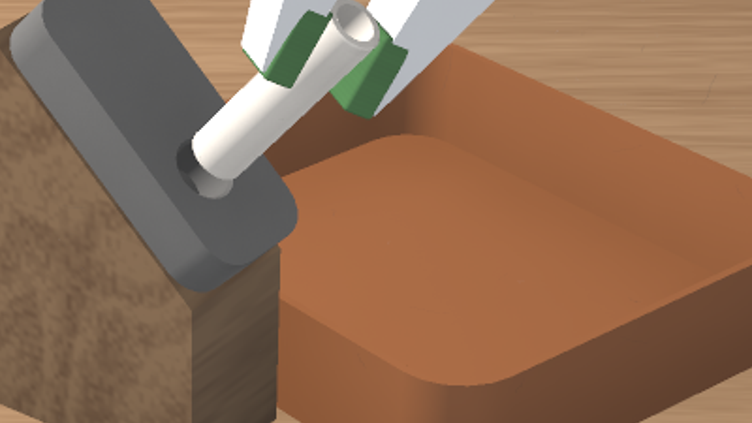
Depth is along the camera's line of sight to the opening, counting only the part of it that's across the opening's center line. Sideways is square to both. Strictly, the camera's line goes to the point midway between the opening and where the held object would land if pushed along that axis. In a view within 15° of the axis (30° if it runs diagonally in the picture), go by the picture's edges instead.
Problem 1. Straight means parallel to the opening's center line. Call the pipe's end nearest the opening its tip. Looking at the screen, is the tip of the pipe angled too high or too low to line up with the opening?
Too low

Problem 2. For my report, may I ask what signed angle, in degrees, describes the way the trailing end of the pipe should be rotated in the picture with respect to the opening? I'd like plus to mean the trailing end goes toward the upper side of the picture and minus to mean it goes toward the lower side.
-3°

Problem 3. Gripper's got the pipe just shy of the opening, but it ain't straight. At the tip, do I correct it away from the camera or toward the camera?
Away

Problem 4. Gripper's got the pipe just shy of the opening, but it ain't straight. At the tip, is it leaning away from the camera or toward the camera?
Toward
